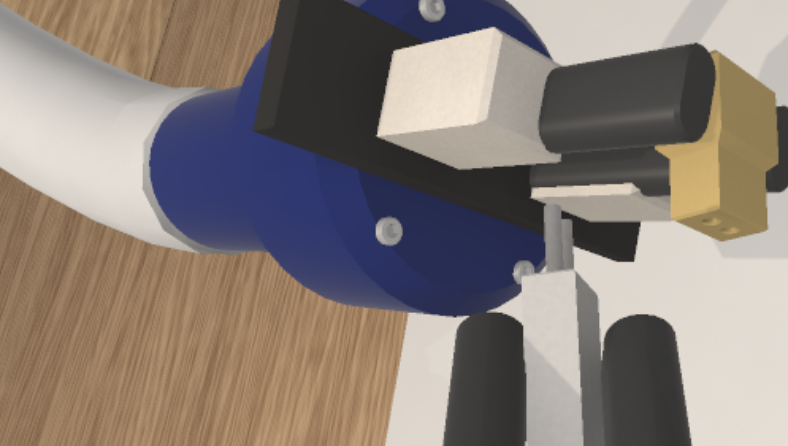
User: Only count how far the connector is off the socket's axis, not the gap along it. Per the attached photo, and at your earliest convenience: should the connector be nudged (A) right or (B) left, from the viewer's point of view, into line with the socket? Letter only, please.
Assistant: A
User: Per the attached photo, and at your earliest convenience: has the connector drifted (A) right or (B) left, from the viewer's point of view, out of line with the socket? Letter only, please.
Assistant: B
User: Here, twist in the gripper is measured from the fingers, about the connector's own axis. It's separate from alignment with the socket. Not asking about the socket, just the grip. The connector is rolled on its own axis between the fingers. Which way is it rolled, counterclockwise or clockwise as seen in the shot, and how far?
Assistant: Counterclockwise, 16.6°
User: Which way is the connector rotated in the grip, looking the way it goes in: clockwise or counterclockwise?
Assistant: counterclockwise
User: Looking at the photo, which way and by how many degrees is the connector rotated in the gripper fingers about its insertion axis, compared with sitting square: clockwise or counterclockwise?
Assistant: counterclockwise, 16.6°
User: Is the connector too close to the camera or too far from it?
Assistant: Too close
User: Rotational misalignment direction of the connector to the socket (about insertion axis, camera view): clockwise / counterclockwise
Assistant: clockwise
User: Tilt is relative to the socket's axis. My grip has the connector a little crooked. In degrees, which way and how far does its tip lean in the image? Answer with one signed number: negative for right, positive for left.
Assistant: 3.1°
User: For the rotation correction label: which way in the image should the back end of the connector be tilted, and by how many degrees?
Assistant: Left, 3.1°
